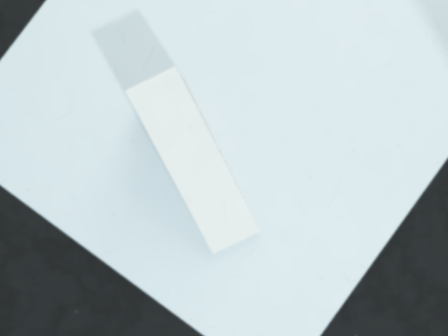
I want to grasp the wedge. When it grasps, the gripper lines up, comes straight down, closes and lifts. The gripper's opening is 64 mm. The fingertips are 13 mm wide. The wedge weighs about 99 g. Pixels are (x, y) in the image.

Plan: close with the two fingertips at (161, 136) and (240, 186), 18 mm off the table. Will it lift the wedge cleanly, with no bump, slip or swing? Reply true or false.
false
